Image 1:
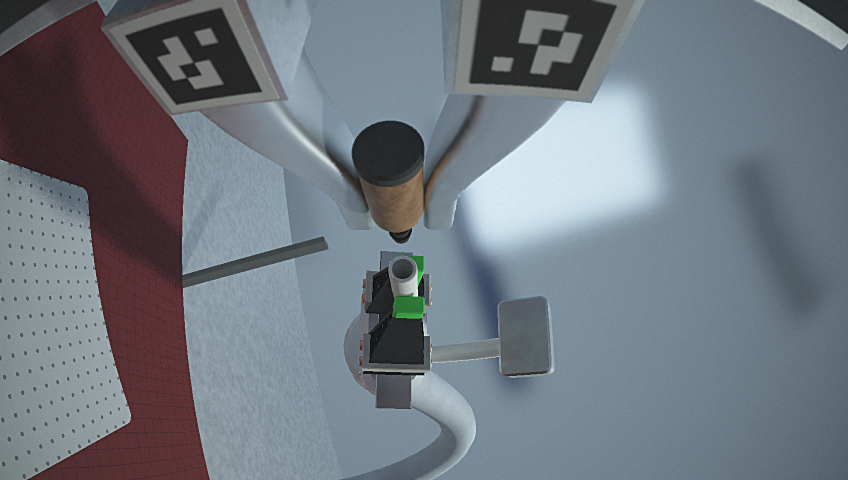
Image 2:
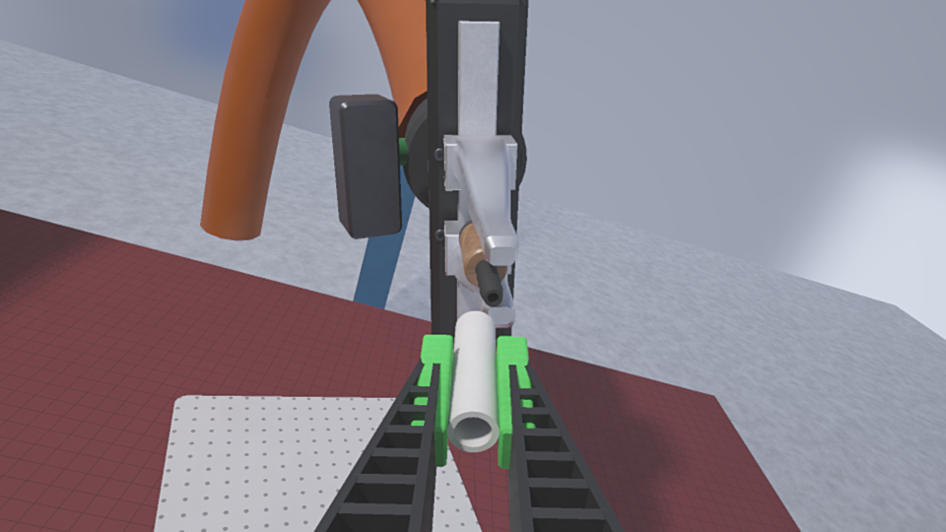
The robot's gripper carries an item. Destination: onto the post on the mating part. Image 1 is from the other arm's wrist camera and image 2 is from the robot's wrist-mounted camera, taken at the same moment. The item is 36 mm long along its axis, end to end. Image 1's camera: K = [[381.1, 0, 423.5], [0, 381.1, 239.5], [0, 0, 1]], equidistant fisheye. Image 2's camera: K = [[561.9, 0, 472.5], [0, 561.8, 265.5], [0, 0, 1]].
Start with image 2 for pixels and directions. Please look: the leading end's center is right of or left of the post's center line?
left
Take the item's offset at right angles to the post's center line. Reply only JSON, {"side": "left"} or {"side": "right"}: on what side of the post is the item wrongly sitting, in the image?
{"side": "left"}
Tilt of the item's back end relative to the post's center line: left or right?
left
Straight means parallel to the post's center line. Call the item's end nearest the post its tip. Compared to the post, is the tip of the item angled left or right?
Right.
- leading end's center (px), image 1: (402,268)
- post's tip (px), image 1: (401,235)
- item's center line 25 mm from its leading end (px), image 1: (405,292)
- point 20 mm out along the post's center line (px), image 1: (404,256)
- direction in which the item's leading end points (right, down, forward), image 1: [0.01, -0.43, -0.90]
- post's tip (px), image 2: (493,298)
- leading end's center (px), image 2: (475,327)
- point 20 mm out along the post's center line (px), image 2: (503,338)
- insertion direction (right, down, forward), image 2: [-0.08, -0.41, 0.91]
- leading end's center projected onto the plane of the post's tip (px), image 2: (470,299)
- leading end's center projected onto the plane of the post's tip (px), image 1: (399,255)
